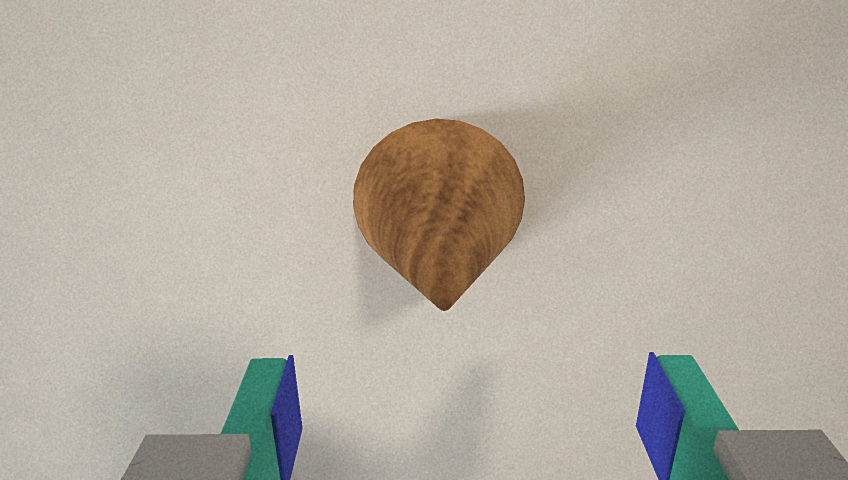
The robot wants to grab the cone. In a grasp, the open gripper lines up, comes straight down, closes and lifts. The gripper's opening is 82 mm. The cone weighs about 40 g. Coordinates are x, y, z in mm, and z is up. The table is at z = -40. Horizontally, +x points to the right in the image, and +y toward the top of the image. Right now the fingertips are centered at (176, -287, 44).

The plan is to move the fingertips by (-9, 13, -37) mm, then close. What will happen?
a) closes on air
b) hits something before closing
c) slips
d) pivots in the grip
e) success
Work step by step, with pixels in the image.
Open fingertips: (284, 269) and (574, 266)
Their height above the table: 47 mm
Way in: clear.
The fingers overlap it by 19 mm from their tips.
Width at the pads: 19 mm
Once gripped, the pads press on it about 25° from head-on.
Weight: about 40 g
Center of mass: (440, 224), 0 mm horizontally from the middle of where it's gripped
The pads can hold that.
Answer: e

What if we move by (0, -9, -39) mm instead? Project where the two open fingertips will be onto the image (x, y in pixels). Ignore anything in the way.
(324, 330) and (597, 328)

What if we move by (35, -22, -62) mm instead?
(439, 322) and (679, 320)
